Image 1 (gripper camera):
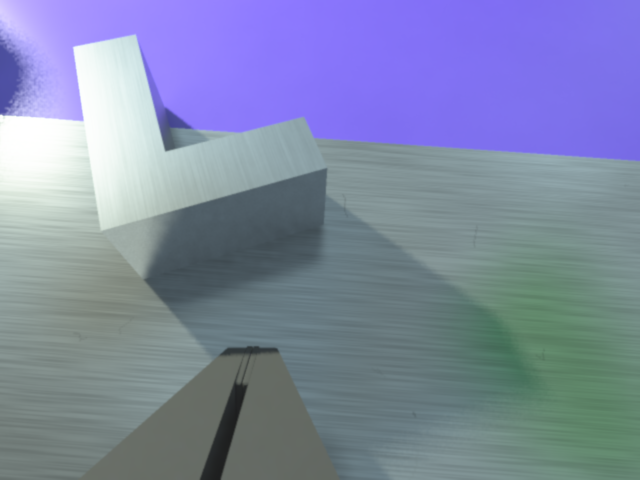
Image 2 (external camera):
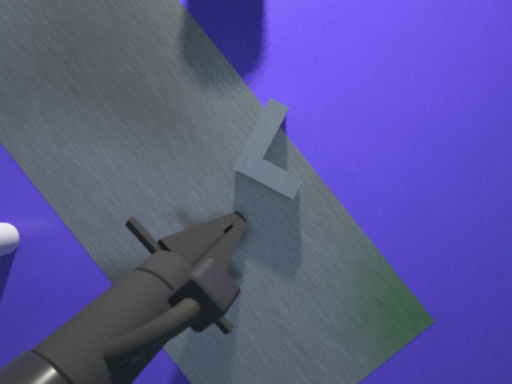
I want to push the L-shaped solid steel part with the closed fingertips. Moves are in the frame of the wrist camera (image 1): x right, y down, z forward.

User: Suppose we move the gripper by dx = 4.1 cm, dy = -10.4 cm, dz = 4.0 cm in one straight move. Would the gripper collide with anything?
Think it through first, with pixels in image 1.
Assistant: Path of the gripper's tip: (253, 372) to (372, 74)
Height above the table: 0.6 cm to 2.1 cm
After 4.9 cm, a finger hits the L-shaped solid steel part at (289, 205).
Answer: Yes

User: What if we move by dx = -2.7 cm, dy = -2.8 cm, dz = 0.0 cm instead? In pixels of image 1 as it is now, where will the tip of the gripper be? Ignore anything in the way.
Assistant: (163, 280)

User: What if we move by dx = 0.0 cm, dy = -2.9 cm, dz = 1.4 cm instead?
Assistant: (259, 273)

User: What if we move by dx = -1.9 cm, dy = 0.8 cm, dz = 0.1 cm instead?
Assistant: (190, 398)
